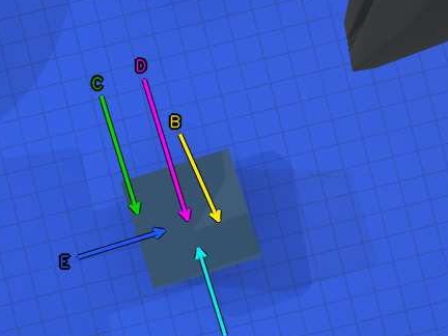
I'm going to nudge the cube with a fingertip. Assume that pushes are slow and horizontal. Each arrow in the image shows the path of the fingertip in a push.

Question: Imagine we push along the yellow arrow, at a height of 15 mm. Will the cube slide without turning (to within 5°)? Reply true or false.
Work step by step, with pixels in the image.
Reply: The push goes from (180, 135) to (218, 220).
In the image, it goes mostly down.
The center of mass is at (189, 222).
The push's line passes right of the center of mass.
Pushing down, right of the center of mass, turns it clockwise.
Answer: false
